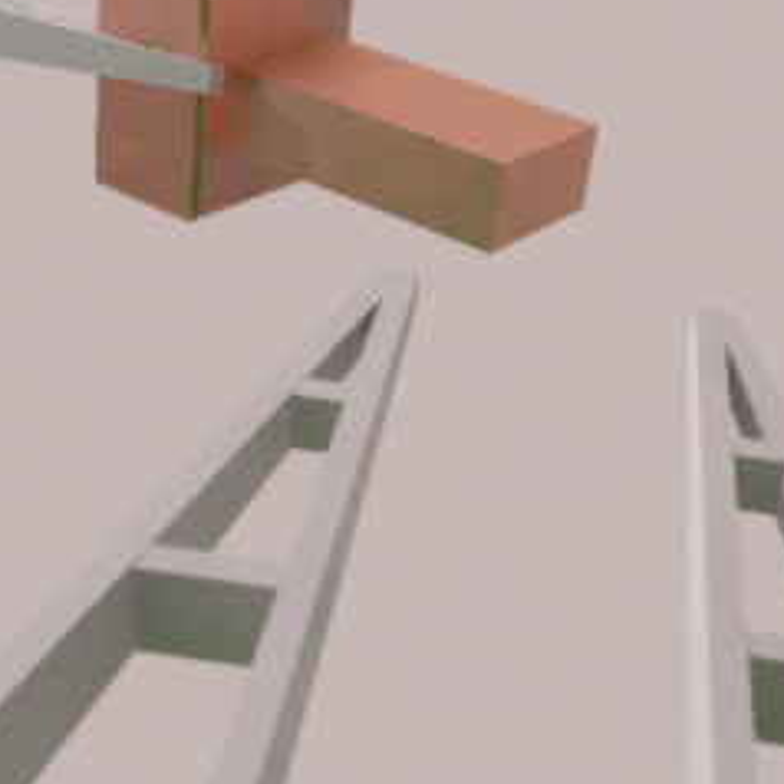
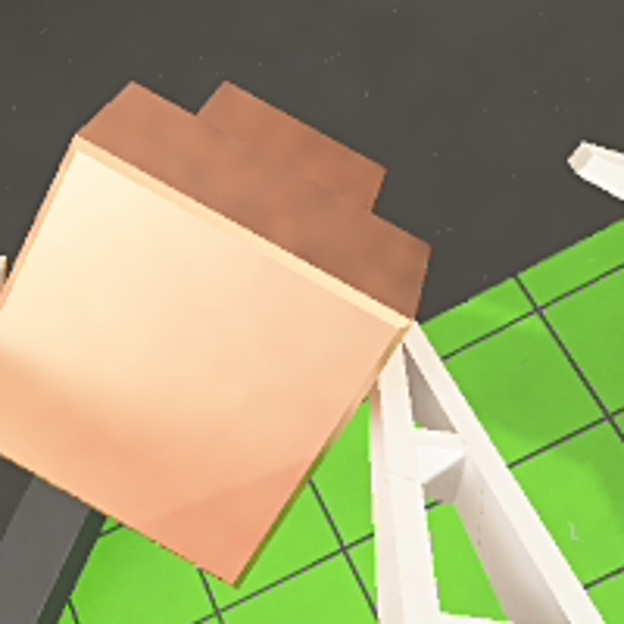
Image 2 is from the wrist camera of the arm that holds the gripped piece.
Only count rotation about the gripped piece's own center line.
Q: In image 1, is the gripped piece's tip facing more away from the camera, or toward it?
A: Toward

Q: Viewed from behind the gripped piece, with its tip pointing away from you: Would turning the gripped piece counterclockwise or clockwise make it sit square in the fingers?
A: Counterclockwise

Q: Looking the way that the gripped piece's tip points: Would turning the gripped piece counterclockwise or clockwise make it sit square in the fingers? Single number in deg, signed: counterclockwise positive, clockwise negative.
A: 19

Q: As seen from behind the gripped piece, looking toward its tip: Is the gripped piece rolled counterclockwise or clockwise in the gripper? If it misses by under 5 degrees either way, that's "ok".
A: Clockwise
